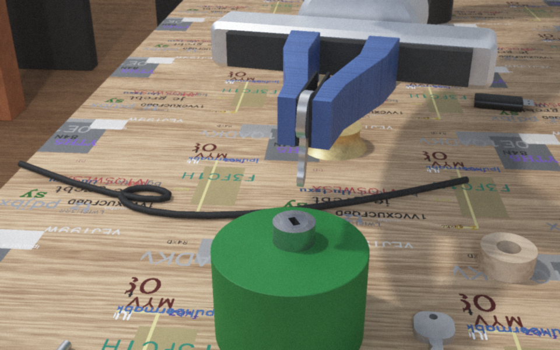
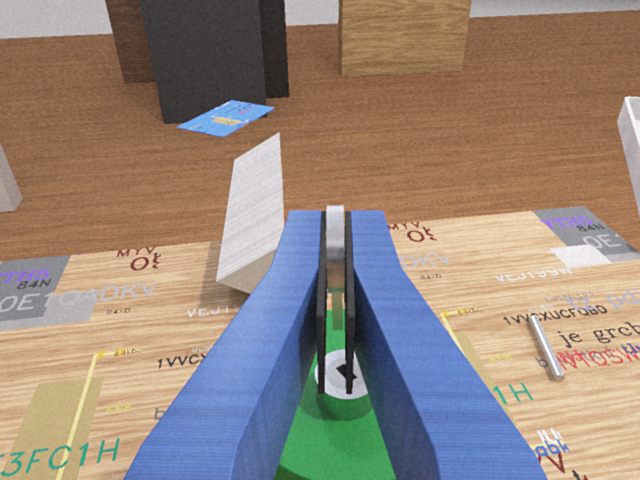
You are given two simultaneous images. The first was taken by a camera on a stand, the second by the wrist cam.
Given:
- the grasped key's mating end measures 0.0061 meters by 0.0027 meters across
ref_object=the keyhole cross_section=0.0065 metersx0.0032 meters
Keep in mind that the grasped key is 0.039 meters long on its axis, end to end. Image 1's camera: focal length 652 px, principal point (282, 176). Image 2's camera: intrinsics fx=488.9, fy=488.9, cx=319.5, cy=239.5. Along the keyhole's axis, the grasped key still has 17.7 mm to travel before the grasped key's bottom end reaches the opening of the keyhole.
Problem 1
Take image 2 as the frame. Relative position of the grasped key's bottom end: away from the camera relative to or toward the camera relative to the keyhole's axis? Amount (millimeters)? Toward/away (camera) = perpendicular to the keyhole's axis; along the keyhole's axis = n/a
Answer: 0 mm
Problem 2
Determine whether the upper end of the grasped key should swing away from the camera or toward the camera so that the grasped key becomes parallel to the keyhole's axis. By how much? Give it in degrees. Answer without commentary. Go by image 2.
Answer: away, 10 degrees
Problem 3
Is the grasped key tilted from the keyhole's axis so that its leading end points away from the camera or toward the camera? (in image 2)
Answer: away
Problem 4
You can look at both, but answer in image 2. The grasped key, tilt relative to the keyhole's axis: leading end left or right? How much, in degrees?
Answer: right, 1 degree
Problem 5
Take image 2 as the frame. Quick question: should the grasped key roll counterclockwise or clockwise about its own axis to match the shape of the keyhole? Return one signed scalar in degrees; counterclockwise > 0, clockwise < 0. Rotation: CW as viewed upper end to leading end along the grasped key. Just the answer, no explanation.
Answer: 36
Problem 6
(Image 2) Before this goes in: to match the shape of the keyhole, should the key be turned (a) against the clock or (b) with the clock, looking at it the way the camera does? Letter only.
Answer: a
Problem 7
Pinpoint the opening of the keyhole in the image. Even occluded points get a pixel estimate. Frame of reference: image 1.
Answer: (294, 221)
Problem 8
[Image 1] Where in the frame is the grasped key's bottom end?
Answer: (300, 186)
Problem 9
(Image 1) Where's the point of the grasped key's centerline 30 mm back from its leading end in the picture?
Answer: (306, 114)
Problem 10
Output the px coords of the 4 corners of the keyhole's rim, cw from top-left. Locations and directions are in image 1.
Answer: (287, 218), (294, 216), (300, 224), (293, 225)
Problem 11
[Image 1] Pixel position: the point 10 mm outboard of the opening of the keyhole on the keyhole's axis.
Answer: (294, 200)
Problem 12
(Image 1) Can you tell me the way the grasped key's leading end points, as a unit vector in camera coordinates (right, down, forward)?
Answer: [-0.07, 0.95, 0.32]
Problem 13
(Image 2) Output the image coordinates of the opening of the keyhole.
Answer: (346, 372)
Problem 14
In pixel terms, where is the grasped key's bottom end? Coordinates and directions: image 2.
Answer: (338, 327)
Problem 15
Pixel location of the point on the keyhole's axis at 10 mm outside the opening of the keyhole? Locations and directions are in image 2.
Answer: (346, 348)
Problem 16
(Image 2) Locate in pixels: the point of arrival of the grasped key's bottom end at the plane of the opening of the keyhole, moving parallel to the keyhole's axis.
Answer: (337, 371)
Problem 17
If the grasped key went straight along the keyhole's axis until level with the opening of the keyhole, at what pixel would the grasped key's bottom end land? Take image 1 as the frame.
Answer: (299, 222)
